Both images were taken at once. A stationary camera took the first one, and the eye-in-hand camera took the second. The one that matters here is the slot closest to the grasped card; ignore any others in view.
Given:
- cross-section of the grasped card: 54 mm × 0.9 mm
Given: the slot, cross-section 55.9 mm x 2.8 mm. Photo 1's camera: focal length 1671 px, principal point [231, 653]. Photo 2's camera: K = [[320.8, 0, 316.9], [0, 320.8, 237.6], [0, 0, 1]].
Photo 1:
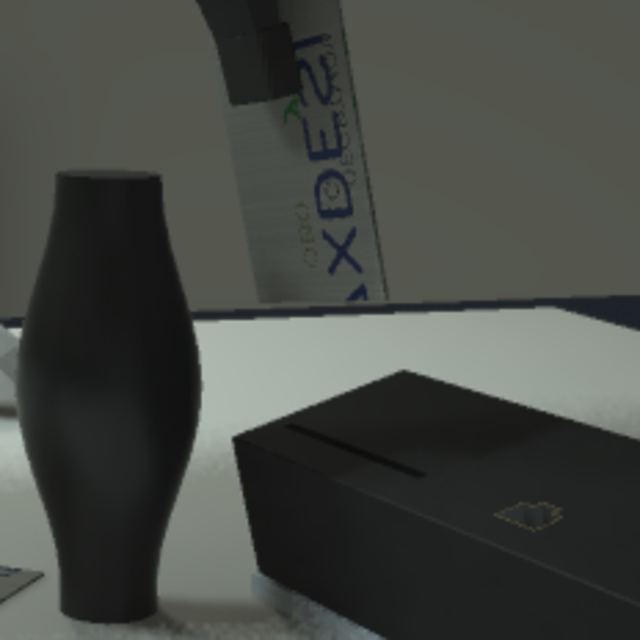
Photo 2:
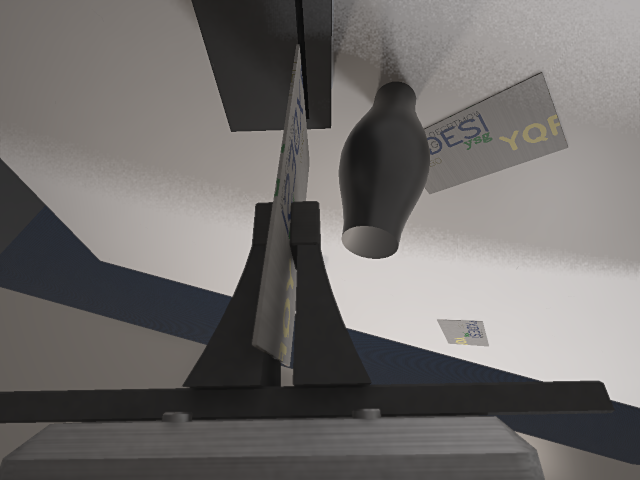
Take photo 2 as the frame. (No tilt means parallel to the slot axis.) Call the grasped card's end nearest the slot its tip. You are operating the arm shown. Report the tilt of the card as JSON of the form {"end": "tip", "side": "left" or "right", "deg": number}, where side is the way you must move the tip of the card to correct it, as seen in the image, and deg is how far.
{"end": "tip", "side": "left", "deg": 4}
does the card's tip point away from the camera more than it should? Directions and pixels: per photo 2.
no
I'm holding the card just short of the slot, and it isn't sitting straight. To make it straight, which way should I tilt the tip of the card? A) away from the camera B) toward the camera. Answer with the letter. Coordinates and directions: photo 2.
A
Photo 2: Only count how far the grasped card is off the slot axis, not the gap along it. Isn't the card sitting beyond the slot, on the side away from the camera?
Yes
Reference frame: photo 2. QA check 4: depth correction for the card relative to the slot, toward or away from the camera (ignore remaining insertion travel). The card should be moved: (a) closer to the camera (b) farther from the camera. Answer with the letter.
a
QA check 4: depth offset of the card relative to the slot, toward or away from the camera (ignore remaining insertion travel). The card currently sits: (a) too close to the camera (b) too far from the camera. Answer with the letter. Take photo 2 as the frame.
b
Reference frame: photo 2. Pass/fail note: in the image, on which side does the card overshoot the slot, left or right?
Right
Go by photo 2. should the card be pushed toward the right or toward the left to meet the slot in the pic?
toward the left
